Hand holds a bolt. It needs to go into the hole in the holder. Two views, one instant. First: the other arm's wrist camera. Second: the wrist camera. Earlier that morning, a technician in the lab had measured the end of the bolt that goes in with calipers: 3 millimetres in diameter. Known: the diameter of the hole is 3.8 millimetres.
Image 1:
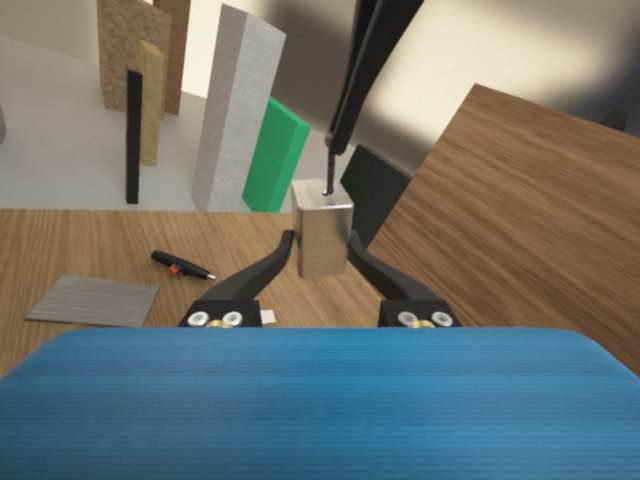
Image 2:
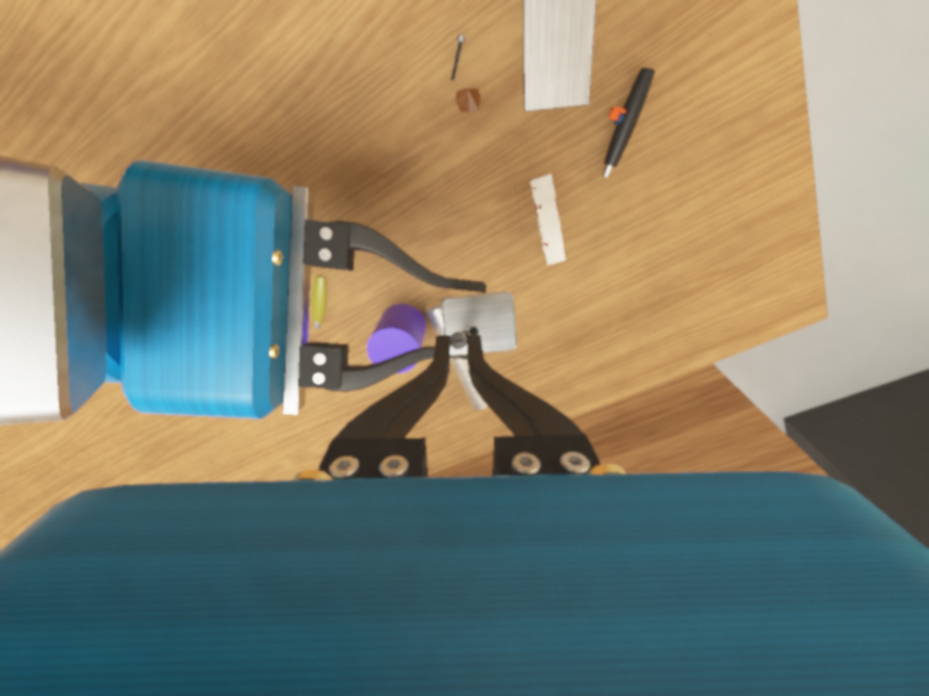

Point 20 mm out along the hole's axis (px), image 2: [473, 338]
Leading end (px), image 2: [465, 334]

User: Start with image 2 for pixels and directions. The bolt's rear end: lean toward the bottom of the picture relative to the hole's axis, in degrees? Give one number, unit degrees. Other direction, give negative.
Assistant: -2

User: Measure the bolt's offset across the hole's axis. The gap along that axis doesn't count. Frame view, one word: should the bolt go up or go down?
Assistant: up
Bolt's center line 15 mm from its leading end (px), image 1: [331, 157]
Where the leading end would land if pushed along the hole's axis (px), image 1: [329, 197]
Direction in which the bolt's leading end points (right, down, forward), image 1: [-0.01, 0.76, 0.64]
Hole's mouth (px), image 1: [327, 193]
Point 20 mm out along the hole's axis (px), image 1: [329, 144]
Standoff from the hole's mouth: 2 mm
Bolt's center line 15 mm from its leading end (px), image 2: [460, 338]
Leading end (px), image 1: [330, 193]

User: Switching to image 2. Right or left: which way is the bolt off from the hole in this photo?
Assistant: It's off to the left.

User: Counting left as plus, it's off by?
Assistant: 3 mm
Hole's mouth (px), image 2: [473, 331]
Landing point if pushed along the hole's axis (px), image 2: [465, 333]

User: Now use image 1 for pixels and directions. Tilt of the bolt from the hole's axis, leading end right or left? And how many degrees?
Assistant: 1 degree right
